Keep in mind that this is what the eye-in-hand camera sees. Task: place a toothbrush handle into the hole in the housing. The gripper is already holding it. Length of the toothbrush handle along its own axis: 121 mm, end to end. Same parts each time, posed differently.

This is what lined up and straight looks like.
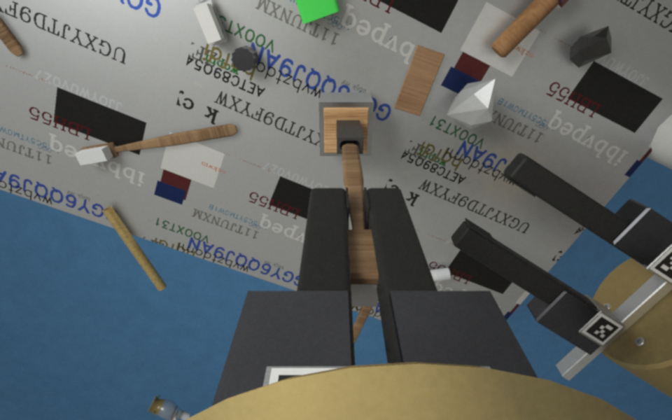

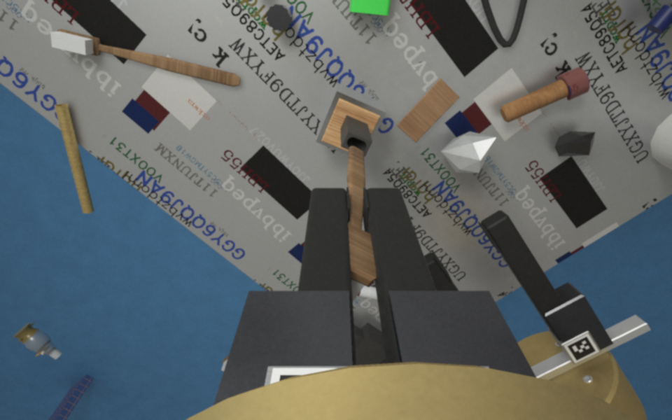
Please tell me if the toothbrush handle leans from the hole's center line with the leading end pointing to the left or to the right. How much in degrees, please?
right, 2°

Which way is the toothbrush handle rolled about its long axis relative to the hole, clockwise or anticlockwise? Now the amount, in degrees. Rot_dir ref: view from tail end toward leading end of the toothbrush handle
clockwise, 6°

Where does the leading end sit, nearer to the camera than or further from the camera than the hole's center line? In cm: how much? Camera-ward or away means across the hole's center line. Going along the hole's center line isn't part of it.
further, 0.3 cm

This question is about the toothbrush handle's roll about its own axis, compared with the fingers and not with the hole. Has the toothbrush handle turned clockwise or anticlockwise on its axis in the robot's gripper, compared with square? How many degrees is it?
clockwise, 29°

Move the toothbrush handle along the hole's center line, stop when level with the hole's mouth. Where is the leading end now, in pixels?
(356, 149)

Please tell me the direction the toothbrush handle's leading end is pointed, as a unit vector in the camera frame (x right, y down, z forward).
[0.05, -0.43, 0.90]

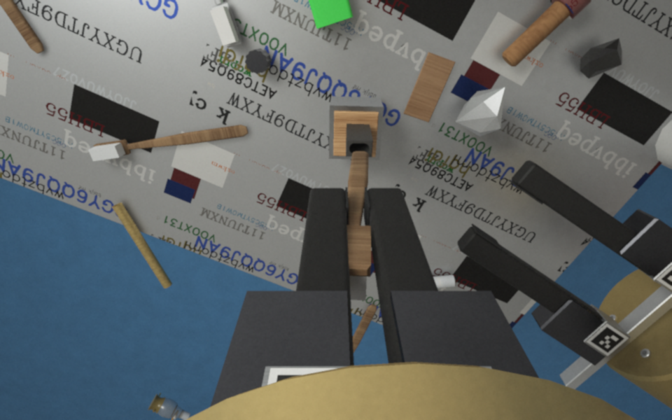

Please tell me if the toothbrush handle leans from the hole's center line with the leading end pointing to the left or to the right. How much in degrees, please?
right, 3°

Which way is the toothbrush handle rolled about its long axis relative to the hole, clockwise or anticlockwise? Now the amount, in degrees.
anticlockwise, 1°

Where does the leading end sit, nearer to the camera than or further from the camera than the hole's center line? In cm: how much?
further, 0.2 cm

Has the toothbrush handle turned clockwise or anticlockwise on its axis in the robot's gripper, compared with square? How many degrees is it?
0°

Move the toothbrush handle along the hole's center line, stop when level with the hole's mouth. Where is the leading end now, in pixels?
(360, 151)

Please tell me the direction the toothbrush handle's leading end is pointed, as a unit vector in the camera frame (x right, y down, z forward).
[0.08, -0.41, 0.91]

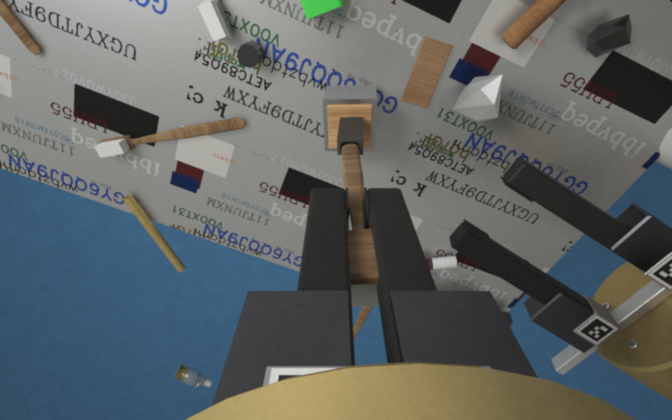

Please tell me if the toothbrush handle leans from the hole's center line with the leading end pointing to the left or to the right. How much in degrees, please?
left, 3°

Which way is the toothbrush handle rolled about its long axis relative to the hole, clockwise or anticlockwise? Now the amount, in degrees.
anticlockwise, 3°

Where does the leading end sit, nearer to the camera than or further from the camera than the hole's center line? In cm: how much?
nearer, 0.2 cm

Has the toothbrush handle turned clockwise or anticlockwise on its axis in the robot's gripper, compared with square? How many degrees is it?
anticlockwise, 4°

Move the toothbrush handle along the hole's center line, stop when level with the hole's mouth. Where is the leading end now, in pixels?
(350, 143)

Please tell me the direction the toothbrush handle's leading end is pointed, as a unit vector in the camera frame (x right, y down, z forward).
[0.00, -0.46, 0.89]
